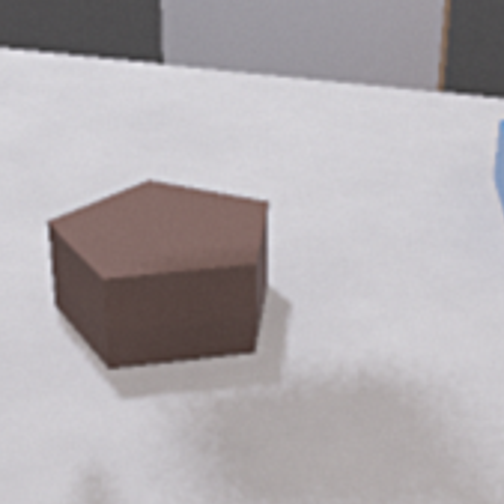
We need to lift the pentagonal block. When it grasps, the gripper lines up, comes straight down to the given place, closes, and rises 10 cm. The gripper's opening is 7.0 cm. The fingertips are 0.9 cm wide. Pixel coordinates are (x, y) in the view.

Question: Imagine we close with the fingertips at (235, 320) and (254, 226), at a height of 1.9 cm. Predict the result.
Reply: It's held firmly, and lifts cleanly.
